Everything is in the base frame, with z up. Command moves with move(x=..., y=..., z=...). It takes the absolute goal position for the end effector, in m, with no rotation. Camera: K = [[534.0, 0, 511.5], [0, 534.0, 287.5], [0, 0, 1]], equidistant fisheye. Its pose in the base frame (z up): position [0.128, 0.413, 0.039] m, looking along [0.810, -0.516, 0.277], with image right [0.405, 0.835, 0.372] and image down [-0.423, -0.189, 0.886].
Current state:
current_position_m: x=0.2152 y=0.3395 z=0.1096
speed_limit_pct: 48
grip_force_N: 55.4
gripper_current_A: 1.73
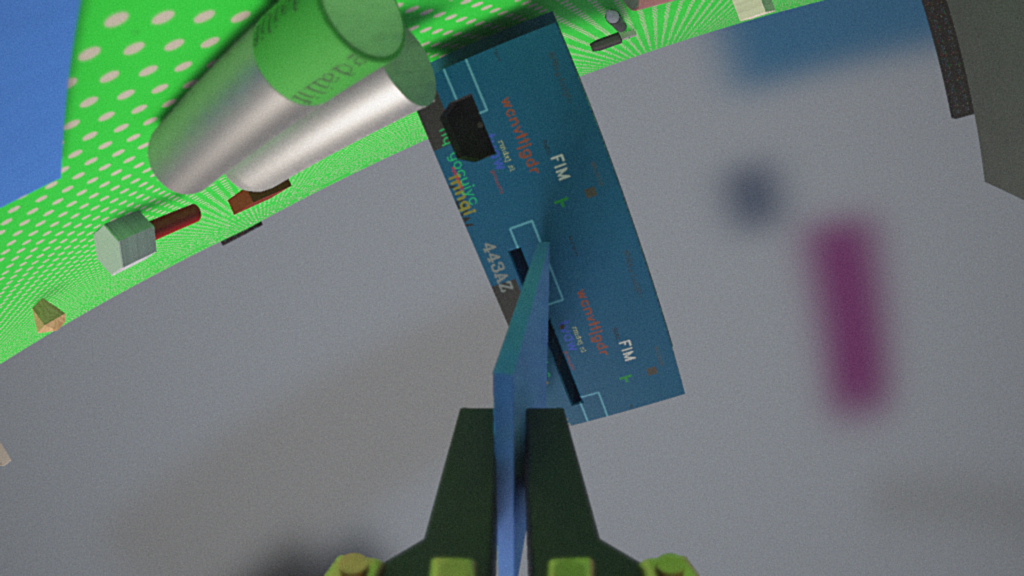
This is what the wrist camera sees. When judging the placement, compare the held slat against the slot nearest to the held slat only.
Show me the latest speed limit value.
48%
